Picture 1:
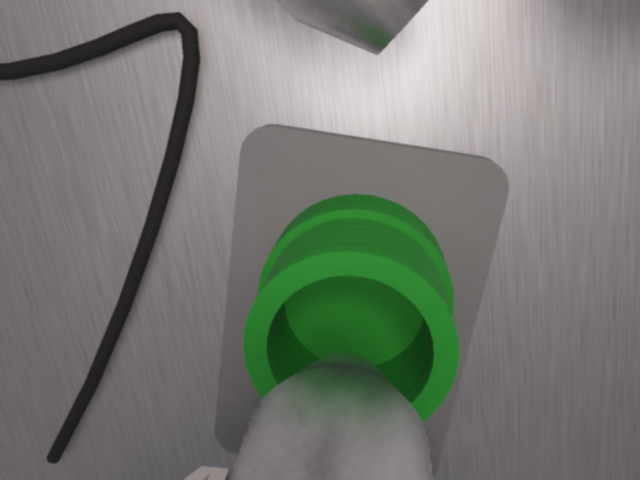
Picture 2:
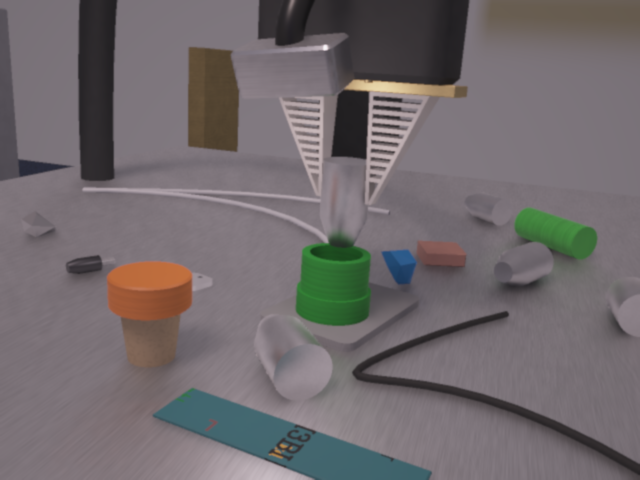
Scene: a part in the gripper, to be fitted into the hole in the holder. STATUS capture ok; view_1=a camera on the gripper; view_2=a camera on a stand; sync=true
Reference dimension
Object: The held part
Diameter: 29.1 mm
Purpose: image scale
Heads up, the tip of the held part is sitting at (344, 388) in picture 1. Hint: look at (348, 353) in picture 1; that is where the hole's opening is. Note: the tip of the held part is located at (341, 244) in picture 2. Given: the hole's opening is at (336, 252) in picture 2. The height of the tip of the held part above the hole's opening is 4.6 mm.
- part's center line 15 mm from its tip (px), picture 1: (338, 439)
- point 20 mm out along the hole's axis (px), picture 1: (342, 416)
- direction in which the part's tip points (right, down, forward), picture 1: [0.11, -0.30, 0.95]
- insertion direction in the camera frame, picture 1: [0.10, -0.31, 0.95]
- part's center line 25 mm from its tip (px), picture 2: (344, 204)
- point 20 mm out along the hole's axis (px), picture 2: (338, 221)
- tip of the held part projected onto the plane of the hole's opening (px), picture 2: (340, 251)
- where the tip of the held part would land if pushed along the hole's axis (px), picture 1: (345, 375)

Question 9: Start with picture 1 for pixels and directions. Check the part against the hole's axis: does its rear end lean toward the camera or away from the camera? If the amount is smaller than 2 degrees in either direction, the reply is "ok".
ok

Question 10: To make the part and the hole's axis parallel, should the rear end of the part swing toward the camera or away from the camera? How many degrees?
0 degrees

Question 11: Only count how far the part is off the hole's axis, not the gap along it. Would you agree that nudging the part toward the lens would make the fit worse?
No

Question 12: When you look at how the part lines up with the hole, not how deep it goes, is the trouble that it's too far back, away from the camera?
Yes

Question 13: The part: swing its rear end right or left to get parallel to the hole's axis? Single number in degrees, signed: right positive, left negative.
0
